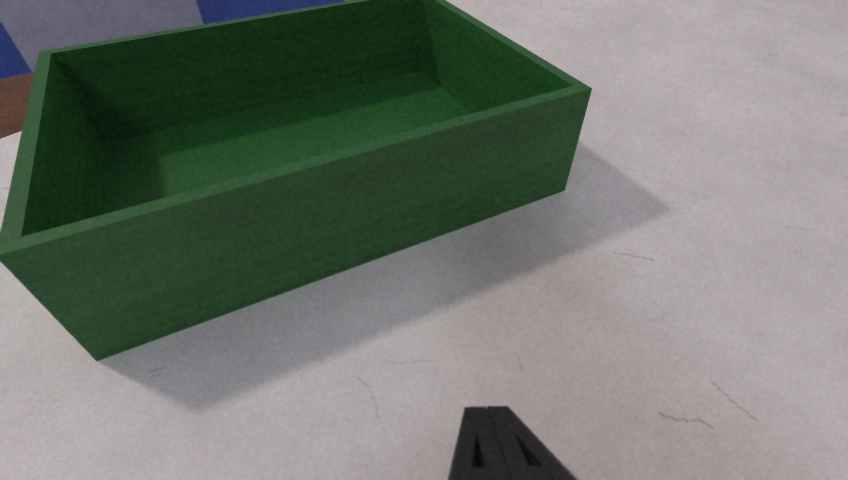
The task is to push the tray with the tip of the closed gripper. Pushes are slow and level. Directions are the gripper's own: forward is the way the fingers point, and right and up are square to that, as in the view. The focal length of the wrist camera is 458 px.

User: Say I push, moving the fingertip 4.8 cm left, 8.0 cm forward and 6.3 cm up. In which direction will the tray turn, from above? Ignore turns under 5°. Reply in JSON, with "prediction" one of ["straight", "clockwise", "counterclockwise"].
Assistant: {"prediction": "straight"}

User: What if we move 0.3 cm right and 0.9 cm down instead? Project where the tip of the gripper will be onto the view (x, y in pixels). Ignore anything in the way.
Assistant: (502, 464)

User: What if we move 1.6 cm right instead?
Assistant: (562, 422)

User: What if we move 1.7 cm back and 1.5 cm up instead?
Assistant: (500, 389)

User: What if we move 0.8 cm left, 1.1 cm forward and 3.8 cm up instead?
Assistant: (443, 234)
